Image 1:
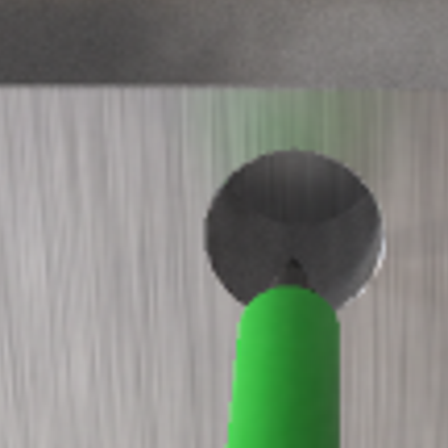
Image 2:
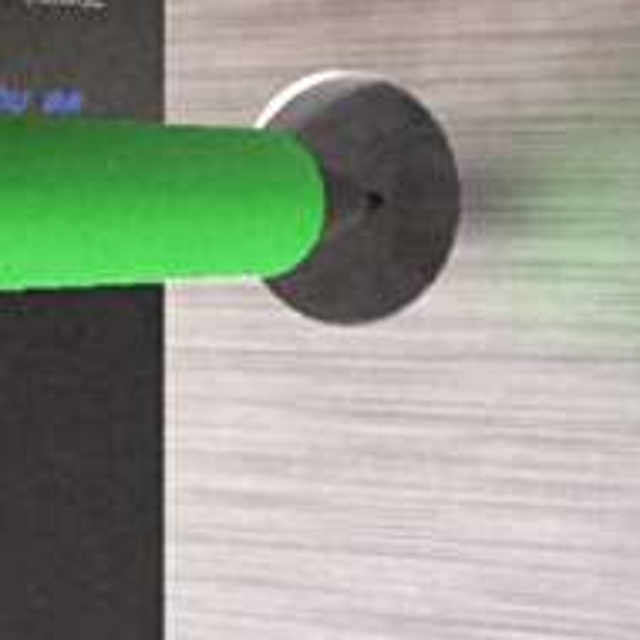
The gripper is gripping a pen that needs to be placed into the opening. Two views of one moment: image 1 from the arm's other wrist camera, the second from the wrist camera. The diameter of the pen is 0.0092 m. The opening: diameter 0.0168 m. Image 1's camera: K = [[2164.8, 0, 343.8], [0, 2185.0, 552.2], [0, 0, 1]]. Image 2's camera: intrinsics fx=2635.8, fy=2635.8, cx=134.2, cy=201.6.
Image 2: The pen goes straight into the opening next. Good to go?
Yes. It's lined up and straight, so guide it straight in.
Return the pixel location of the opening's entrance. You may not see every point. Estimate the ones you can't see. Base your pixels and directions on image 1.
(295, 236)
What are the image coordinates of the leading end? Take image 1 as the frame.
(293, 262)
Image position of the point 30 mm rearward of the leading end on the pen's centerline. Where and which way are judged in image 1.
(285, 405)
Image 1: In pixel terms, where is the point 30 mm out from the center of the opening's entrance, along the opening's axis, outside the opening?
(288, 377)
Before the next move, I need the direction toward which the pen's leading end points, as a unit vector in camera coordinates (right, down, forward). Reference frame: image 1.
[0.00, -0.51, 0.86]
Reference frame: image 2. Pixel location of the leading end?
(378, 202)
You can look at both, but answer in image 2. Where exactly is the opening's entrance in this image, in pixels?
(346, 198)
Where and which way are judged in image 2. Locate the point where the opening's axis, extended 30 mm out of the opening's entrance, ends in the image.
(101, 197)
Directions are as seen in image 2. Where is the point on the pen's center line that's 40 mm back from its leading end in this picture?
(37, 202)
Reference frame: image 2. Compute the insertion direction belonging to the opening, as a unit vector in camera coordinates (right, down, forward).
[0.54, 0.00, 0.84]
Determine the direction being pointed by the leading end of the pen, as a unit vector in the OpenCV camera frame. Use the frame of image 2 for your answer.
[0.54, 0.00, 0.84]
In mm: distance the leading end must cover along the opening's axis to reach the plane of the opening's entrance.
0 mm
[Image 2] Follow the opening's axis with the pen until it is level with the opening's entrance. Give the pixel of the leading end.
(379, 202)
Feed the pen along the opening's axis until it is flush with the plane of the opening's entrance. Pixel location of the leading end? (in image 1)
(293, 261)
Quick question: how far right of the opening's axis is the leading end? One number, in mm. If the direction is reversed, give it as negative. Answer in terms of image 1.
0
